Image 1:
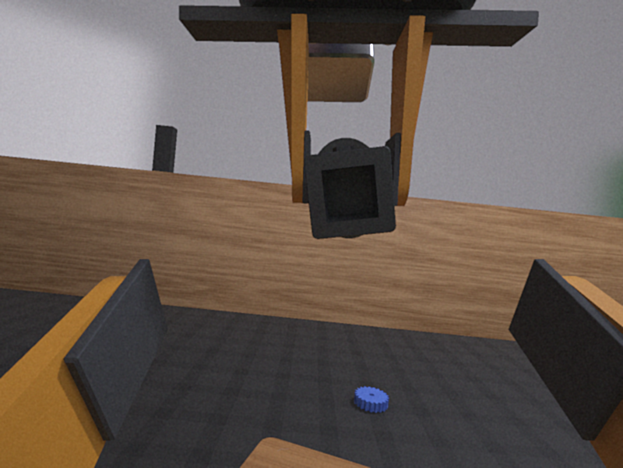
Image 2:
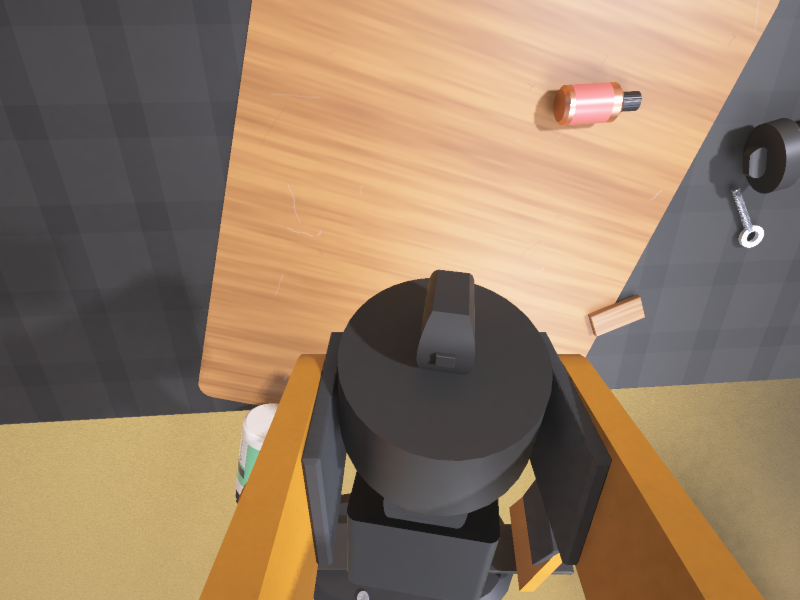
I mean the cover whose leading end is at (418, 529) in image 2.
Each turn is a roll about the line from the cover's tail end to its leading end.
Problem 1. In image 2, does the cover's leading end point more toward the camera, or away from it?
Away
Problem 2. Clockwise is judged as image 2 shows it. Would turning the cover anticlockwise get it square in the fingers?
Yes
